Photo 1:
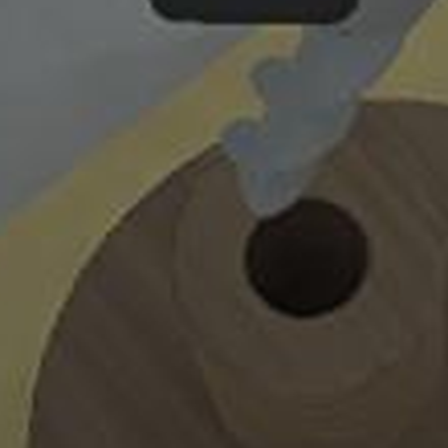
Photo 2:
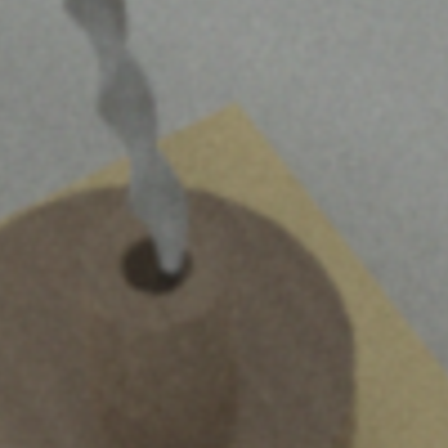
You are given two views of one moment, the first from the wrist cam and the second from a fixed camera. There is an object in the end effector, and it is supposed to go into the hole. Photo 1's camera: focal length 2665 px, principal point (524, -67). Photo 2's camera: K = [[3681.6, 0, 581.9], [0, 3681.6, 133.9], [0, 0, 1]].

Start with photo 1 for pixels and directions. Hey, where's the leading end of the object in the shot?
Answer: (259, 169)
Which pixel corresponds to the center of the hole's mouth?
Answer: (305, 255)
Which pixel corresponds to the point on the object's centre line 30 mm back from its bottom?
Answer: (318, 66)
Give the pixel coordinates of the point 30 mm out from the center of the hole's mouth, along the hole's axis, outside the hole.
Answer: (281, 132)
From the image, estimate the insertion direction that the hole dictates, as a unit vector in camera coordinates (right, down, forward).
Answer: [-0.03, 0.37, 0.93]
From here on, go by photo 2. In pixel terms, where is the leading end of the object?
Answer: (172, 250)
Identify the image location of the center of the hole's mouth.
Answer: (156, 264)
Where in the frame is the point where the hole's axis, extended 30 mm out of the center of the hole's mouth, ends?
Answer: (147, 123)
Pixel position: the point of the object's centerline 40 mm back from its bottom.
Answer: (102, 29)
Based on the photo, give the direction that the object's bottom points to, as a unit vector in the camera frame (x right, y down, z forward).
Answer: [0.12, 0.66, 0.74]
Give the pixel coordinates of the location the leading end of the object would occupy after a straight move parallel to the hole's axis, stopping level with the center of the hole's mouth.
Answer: (174, 291)
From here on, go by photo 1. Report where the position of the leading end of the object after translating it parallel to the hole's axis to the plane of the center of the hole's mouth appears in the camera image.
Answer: (267, 204)
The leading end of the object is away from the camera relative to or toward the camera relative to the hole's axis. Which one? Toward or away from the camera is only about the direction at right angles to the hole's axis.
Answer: away
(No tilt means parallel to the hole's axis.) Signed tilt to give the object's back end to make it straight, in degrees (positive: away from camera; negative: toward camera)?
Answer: +7°
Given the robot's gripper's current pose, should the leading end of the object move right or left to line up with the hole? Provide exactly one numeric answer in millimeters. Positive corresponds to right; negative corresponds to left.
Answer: 1.9
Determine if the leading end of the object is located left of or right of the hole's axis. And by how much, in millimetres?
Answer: left, 1.9 mm
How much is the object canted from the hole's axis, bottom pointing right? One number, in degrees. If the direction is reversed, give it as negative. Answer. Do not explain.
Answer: -9
